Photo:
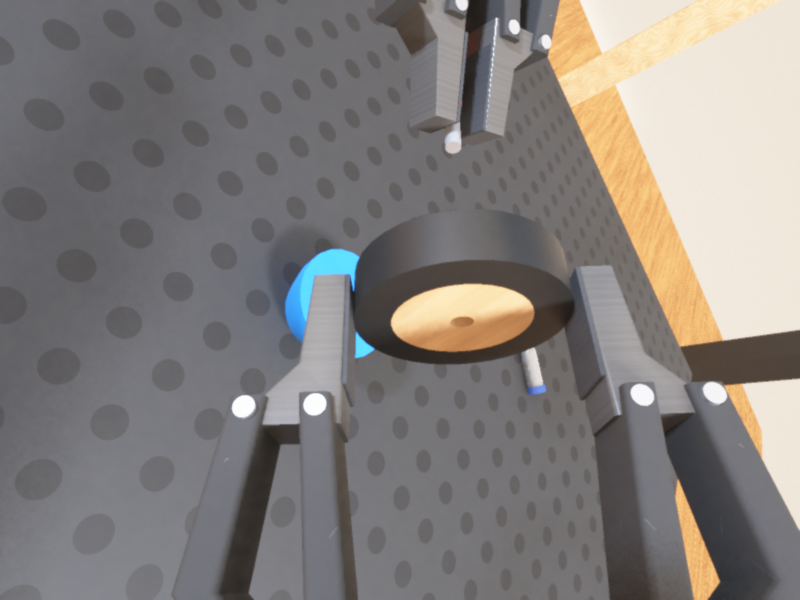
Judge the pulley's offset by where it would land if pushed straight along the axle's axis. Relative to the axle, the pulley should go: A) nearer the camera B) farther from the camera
B
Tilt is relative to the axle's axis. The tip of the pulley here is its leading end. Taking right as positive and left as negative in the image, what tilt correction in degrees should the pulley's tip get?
2°
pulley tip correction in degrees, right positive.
2
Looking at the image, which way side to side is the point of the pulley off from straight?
Left
